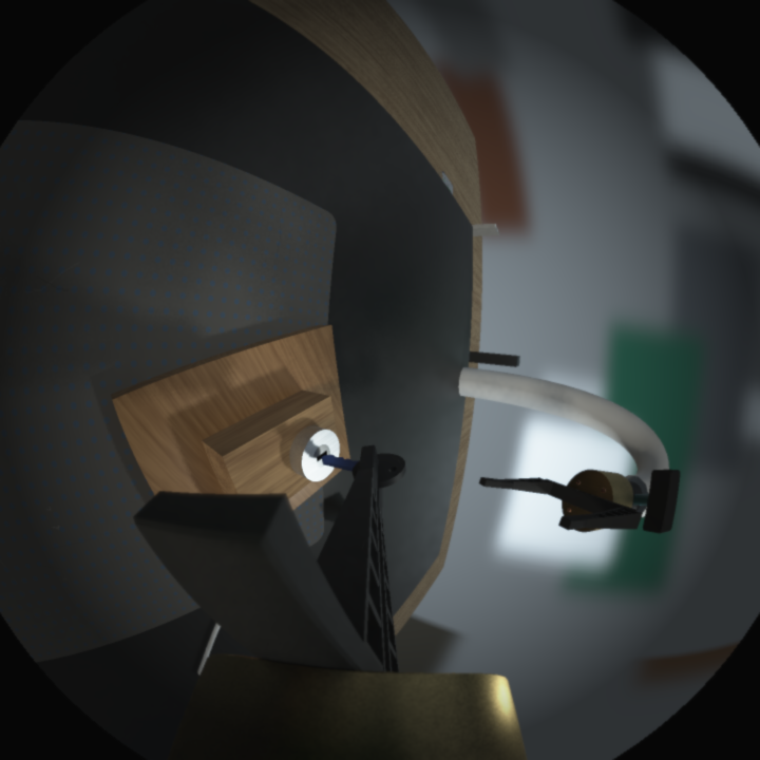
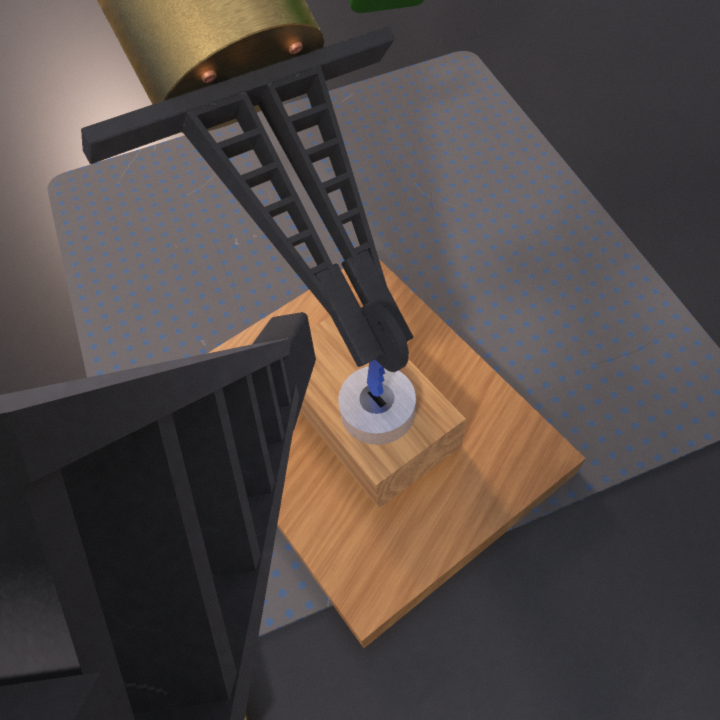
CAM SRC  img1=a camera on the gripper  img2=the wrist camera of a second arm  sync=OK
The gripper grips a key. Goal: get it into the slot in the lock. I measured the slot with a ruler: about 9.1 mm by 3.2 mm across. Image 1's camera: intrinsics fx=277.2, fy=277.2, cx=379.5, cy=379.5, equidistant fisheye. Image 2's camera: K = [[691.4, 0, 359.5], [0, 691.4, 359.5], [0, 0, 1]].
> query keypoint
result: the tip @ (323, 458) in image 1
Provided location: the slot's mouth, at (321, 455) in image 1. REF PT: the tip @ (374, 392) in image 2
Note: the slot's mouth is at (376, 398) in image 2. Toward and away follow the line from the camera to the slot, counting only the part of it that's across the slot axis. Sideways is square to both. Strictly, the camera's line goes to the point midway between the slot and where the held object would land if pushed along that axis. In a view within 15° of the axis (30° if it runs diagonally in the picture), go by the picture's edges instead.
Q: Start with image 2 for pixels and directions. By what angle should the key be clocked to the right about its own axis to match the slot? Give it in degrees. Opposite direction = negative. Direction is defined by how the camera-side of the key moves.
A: 2
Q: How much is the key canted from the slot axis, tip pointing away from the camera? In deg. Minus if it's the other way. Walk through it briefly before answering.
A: If it were straight, the key would be seen about 29° from end-on
It's seen about 32° from end-on
Its tail end leans 32 - 29 = 3° further from the camera, so its tip points nearer to the camera
=> -3
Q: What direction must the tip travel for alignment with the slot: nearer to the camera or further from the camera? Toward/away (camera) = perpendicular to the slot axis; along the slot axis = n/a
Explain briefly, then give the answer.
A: Image 2: tip at (374, 392), slot at (376, 398)
Image 1: tip at (323, 458), slot at (321, 455)
Let g be the gap along the axis, d the offset away from image 2's camera, and s the offset to the right in image 2
s ≈ -0.7 mm
In image 2 it looks 2.5 mm out along the axis: 0.48 g + 0.88 d = 2.5
In image 1 it looks 1.3 mm out along the axis: 0.77 g - 0.62 d - 0.13 s = 1.3
Solving: g = 2.7 mm, d = 1.4 mm
=> Nearer
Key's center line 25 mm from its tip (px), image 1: (358, 465)
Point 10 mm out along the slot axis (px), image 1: (334, 460)
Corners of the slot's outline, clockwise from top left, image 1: (316, 457), (326, 449), (327, 454), (317, 462)
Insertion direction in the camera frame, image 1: [-0.84, -0.12, 0.52]
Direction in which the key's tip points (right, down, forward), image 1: [-0.85, 0.02, 0.53]
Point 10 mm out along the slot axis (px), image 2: (375, 386)
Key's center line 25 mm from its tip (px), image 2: (379, 357)
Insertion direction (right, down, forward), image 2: [0.06, 0.53, 0.85]
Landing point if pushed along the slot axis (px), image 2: (374, 395)
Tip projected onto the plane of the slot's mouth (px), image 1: (320, 457)
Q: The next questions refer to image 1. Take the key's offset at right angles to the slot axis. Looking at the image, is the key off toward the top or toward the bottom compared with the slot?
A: It's off toward the bottom of the image.
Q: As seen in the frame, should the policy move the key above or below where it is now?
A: Above
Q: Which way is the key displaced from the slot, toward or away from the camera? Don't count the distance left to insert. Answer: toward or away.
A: toward
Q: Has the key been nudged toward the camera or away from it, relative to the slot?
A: Toward it
